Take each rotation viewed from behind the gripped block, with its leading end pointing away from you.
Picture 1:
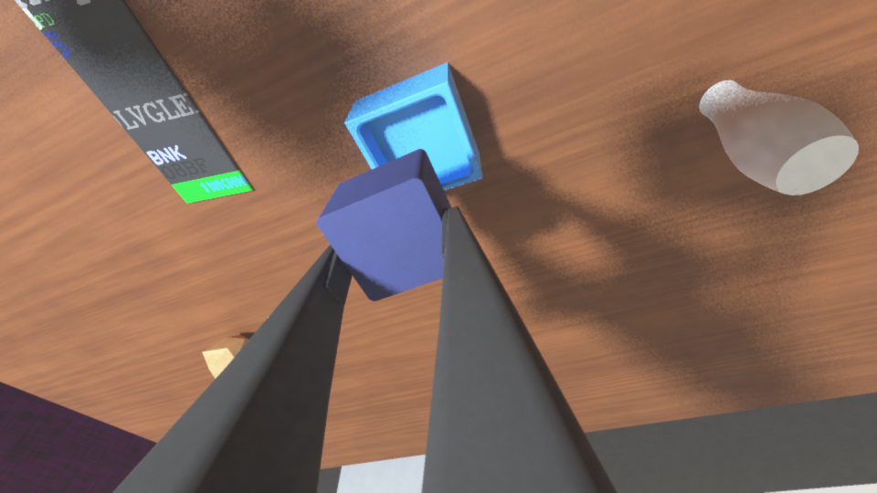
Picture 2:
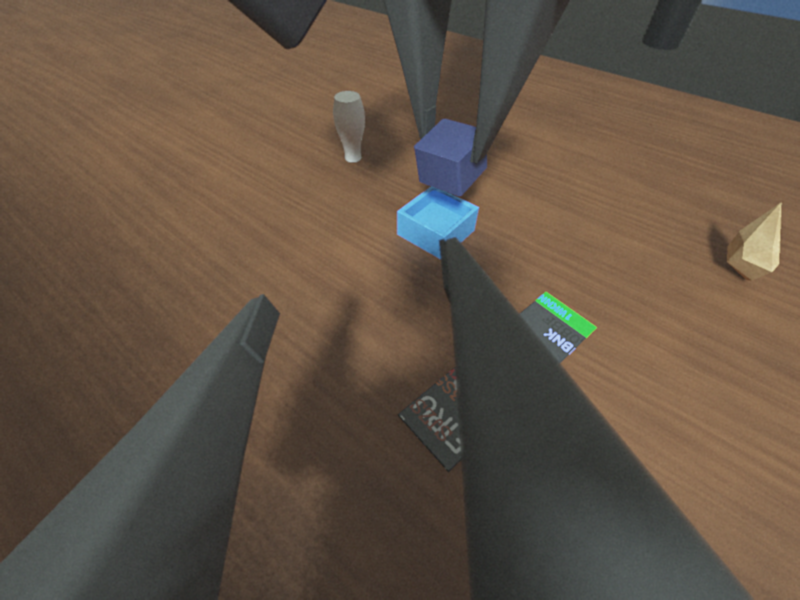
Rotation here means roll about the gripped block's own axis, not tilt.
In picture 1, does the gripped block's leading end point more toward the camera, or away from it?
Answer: away
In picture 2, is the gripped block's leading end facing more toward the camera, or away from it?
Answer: away
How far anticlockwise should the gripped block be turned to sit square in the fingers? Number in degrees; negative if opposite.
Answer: -3
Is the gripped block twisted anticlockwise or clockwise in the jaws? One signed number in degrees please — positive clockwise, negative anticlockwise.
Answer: -3
